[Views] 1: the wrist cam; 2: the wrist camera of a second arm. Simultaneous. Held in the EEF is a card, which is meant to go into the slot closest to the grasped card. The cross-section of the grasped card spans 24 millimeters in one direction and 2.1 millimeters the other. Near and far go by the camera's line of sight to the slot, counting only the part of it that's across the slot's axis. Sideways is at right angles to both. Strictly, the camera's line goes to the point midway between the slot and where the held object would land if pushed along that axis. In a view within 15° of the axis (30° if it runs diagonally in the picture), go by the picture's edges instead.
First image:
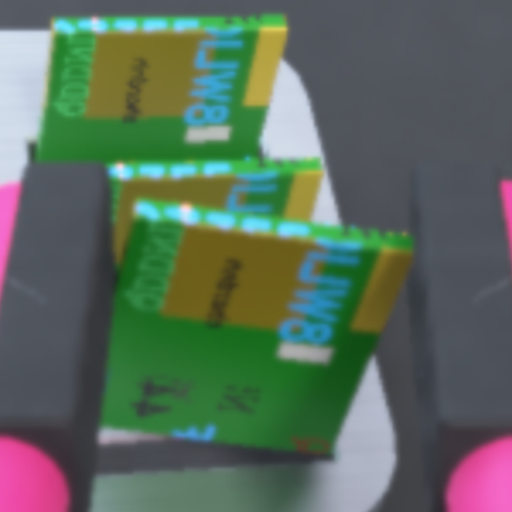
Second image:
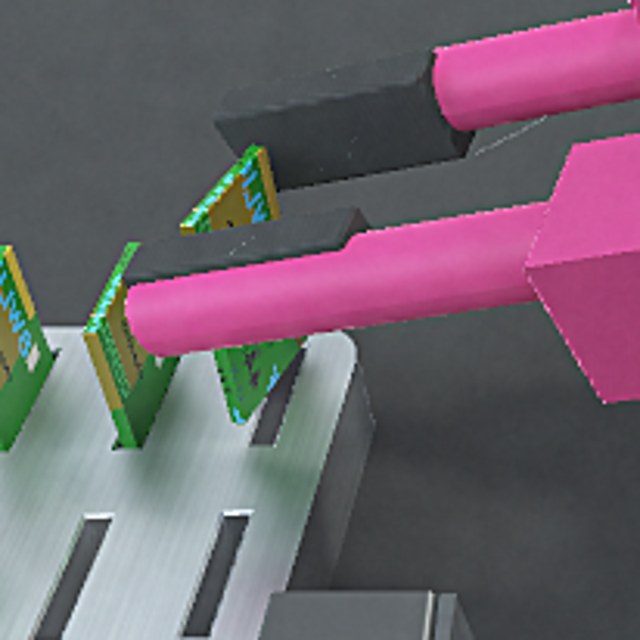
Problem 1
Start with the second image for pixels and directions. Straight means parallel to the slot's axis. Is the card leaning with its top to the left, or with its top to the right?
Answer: Top to the right
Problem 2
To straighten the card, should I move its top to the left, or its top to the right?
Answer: Top to the left
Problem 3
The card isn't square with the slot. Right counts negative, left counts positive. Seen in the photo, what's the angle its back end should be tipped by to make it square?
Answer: 2°
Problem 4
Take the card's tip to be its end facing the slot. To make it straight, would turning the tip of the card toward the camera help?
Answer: No
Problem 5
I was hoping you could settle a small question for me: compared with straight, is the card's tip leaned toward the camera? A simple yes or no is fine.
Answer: Yes
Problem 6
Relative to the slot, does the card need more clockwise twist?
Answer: No.
